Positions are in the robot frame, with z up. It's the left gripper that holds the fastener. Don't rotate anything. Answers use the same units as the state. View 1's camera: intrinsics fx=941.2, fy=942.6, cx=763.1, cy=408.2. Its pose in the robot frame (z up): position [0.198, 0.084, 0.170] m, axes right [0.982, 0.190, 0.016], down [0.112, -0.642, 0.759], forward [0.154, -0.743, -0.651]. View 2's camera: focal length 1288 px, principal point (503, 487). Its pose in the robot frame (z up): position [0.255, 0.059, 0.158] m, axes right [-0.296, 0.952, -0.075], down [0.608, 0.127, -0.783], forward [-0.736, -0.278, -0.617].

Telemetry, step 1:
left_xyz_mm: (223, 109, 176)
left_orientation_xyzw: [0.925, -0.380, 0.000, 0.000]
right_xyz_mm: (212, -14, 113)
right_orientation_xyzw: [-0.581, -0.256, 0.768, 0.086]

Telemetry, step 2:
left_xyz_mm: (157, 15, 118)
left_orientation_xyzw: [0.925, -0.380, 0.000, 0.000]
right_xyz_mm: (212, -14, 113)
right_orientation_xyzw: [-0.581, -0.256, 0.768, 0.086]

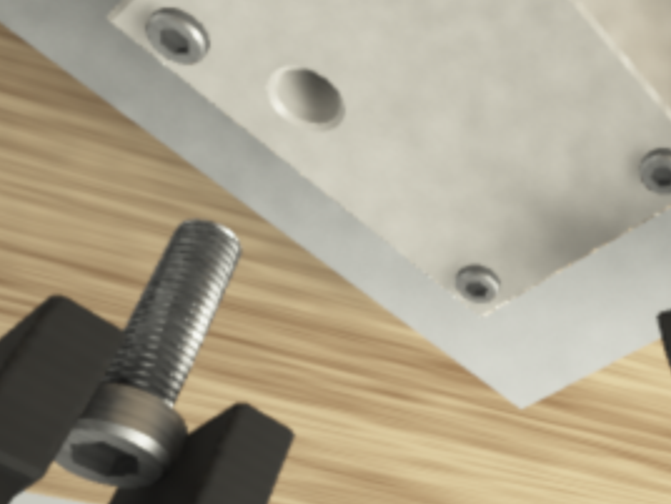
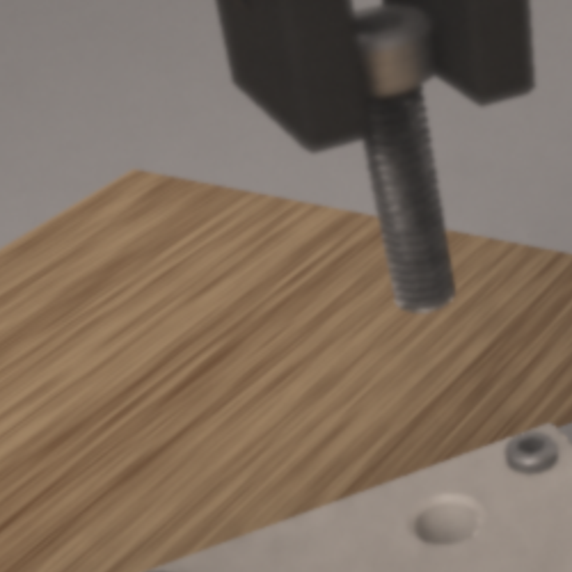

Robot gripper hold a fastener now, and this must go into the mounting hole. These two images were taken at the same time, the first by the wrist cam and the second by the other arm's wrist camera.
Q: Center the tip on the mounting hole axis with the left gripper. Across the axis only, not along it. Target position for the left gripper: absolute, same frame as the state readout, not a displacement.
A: (159, 15, 118)
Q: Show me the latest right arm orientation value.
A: [-0.581, -0.256, 0.768, 0.086]
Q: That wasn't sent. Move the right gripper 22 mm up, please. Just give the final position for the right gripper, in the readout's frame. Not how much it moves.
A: (212, -14, 135)
